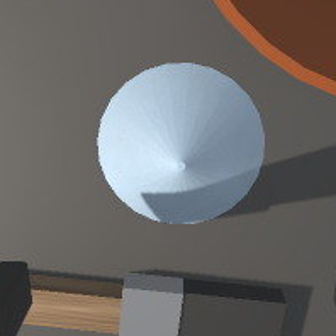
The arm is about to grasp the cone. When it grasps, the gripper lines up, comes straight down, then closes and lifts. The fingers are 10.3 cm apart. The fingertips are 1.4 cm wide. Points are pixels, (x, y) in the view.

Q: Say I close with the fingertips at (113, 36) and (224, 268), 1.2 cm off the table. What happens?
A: It slips out of the fingers as they lift.
